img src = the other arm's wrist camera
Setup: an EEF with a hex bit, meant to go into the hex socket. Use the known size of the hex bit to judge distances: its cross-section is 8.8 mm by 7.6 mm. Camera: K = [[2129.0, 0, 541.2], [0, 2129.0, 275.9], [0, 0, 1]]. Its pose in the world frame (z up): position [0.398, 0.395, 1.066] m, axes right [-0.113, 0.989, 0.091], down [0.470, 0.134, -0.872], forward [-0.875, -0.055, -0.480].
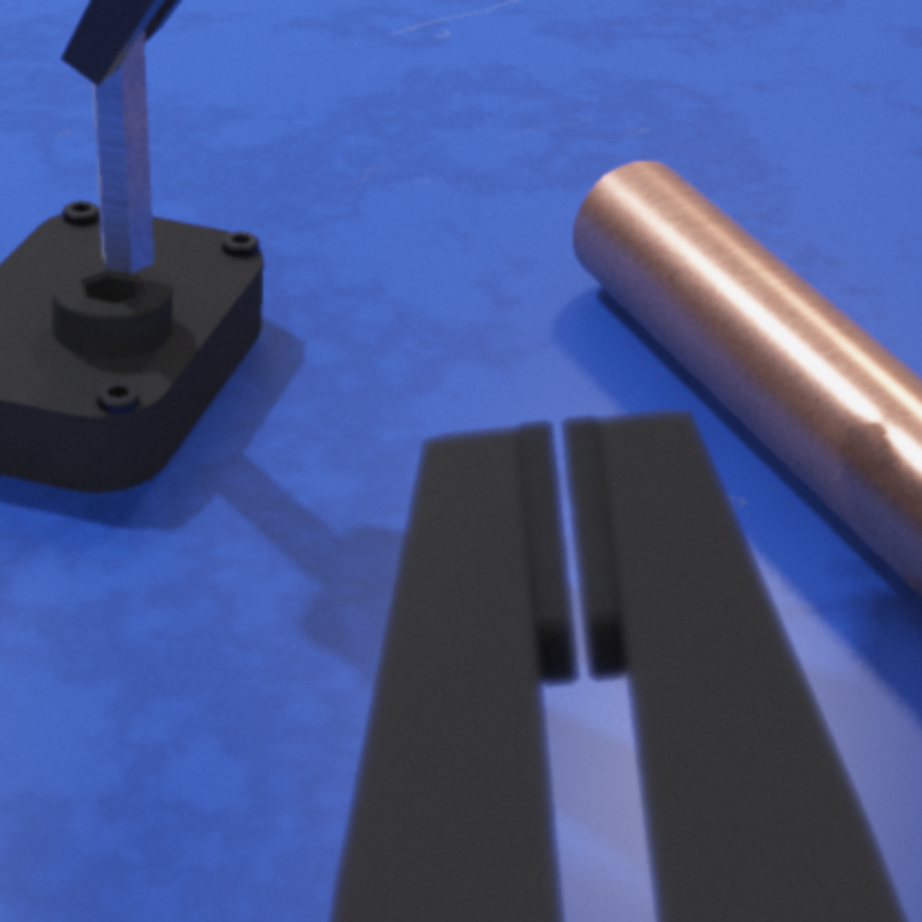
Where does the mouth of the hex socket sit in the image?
[112, 286]
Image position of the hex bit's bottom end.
[128, 260]
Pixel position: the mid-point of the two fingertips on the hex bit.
[110, 47]
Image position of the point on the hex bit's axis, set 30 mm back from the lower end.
[119, 95]
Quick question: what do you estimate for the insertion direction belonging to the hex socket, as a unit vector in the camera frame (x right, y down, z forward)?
[-0.09, 0.87, 0.48]
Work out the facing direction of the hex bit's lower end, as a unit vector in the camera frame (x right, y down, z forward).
[-0.07, 0.82, 0.57]
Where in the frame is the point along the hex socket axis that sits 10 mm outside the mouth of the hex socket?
[112, 230]
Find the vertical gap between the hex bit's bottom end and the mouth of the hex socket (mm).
3.9 mm
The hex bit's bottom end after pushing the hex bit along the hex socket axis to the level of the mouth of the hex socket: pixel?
[128, 281]
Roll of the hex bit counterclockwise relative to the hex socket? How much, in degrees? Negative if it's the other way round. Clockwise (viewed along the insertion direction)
0
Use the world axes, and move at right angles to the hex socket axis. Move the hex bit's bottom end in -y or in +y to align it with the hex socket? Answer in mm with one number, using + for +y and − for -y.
-1.9
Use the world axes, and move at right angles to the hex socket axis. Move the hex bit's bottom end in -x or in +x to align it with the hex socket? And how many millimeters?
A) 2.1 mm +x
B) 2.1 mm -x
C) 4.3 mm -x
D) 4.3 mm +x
A
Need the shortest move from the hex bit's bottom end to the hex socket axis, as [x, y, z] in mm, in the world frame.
[2.1, -1.9, 0.0]
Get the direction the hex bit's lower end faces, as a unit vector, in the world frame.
[-0.10, 0.01, -0.99]
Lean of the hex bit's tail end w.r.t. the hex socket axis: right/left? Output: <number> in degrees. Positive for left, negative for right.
2
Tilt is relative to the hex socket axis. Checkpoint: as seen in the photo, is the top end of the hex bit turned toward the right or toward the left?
left
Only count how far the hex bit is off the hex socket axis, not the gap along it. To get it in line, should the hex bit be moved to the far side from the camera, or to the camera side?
To the camera side, 1.5 mm.
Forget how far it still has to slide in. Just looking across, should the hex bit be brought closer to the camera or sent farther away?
closer
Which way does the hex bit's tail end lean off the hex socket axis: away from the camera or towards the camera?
towards
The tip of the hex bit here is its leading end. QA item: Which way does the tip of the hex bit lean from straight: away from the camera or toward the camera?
The tip leans 5° away from the camera.
